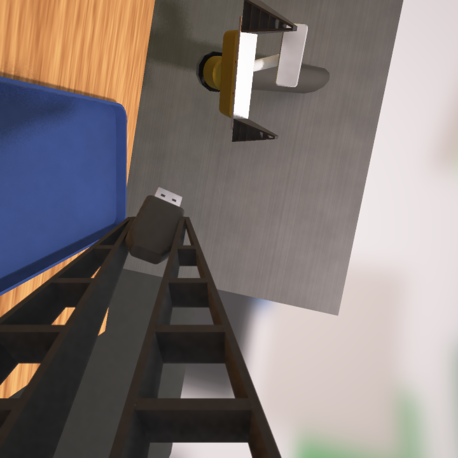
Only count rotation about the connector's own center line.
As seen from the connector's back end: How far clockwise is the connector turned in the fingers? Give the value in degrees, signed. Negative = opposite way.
26.9
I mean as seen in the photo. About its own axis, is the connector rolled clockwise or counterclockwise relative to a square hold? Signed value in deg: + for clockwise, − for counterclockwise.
26.9
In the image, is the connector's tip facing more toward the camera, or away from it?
Away
